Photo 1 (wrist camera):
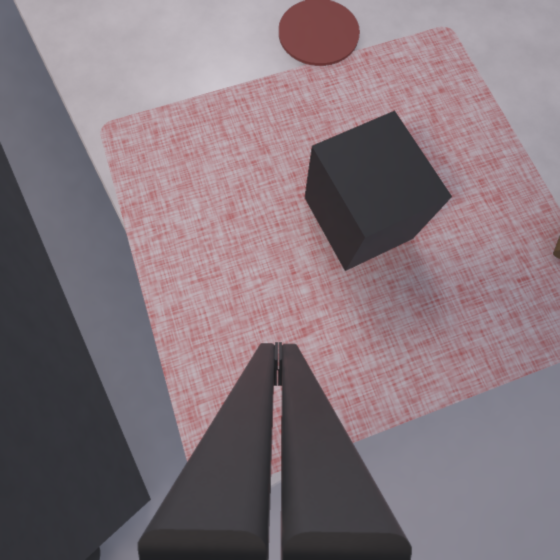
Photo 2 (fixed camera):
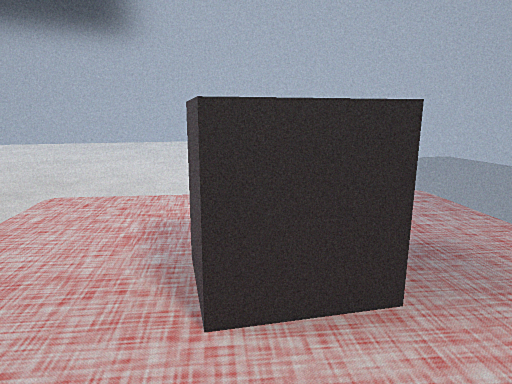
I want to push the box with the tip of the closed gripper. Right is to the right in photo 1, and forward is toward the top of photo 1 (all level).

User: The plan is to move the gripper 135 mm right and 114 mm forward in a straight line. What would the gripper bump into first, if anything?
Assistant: Nothing
